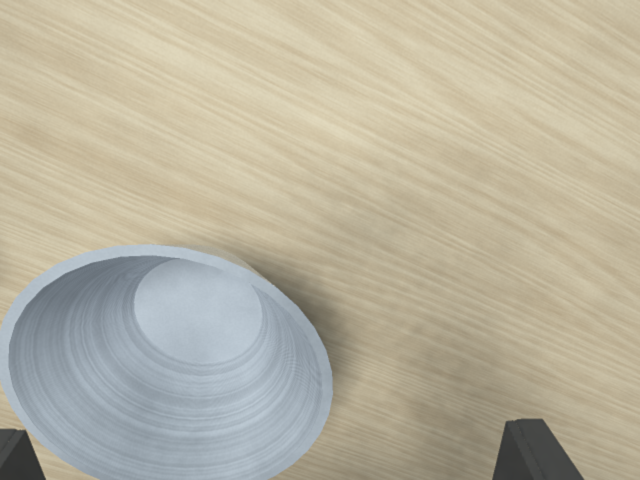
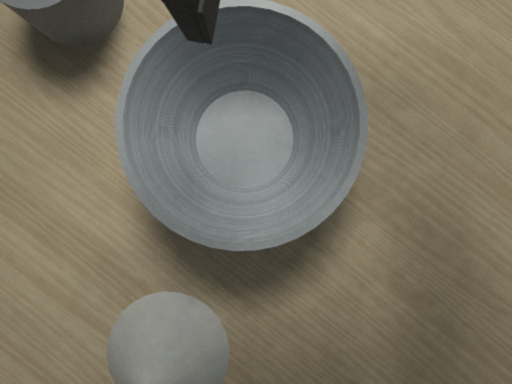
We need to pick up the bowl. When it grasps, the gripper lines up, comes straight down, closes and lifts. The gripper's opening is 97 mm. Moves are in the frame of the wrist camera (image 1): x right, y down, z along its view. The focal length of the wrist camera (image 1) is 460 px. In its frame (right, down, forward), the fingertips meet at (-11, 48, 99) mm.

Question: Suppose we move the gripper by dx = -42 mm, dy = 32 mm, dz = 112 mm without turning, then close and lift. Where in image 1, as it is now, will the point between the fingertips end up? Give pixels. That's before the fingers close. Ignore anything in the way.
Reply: (205, 413)

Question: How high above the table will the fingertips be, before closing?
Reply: 9 mm

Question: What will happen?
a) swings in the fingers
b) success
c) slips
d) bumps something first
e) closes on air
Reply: c

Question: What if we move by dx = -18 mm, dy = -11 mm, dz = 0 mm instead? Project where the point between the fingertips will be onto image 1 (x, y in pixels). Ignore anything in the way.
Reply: (186, 413)

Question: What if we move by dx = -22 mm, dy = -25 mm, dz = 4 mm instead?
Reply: (172, 343)
